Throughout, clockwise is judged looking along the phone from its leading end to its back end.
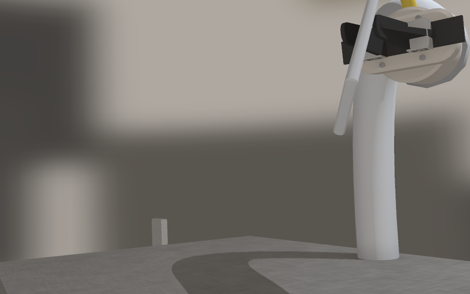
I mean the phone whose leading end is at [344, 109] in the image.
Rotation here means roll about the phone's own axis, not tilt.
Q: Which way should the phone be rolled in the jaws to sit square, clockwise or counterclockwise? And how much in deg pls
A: Counterclockwise, 29°
